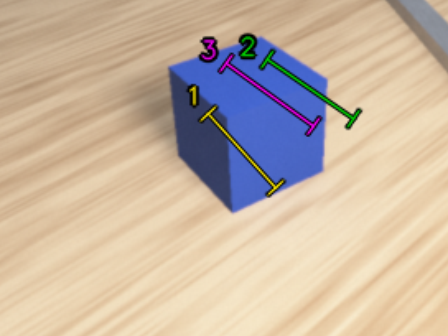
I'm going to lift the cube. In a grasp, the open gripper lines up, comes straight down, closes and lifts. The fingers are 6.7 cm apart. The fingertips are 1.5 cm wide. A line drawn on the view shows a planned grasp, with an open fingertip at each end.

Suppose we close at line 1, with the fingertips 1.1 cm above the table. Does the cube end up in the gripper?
Yes.
